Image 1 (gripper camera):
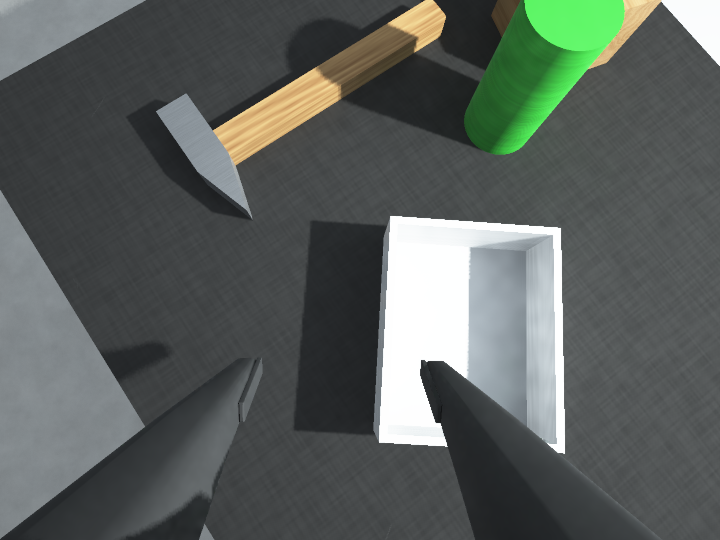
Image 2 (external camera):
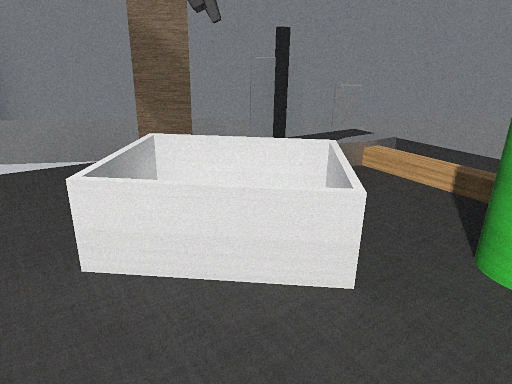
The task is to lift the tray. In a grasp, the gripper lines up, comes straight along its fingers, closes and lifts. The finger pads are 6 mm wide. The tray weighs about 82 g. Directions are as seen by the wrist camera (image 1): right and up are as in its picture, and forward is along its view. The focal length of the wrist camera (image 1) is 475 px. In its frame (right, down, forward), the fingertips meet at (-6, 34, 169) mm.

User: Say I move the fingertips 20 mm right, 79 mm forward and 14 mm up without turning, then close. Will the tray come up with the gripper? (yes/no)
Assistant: yes

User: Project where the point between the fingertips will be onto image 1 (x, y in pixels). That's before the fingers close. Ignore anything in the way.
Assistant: (385, 307)
